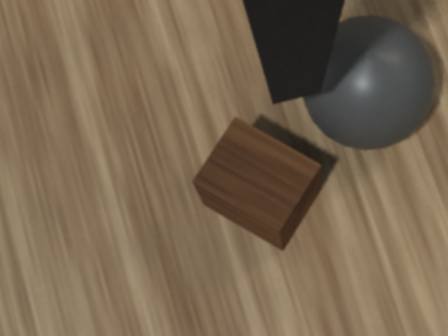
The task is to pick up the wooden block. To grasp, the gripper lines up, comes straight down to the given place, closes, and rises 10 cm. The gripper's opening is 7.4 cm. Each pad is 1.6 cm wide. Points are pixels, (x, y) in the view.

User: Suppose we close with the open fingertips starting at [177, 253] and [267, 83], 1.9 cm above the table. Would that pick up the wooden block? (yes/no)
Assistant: yes
